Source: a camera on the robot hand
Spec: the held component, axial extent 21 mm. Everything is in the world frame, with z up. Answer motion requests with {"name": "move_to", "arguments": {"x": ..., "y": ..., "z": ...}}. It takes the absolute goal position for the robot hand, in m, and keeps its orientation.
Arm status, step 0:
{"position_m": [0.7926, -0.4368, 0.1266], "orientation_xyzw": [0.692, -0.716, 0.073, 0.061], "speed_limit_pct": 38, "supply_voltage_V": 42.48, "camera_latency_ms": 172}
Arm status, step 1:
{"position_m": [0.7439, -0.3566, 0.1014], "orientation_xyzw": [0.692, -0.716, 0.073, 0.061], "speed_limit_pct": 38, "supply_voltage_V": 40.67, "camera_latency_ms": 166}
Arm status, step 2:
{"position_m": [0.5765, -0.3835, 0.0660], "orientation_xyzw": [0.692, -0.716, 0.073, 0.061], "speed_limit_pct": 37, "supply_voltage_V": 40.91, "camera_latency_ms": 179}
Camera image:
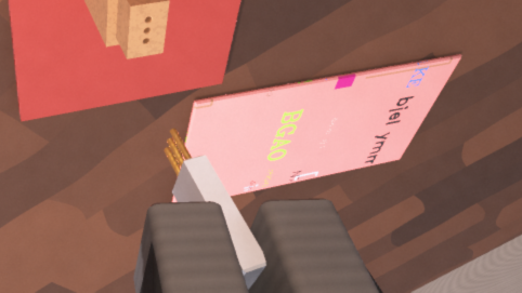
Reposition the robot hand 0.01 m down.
{"name": "move_to", "arguments": {"x": 0.5765, "y": -0.3835, "z": 0.0560}}

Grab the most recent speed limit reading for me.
37%

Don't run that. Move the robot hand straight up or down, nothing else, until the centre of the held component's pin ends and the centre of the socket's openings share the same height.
{"name": "move_to", "arguments": {"x": 0.5765, "y": -0.3835, "z": 0.0443}}
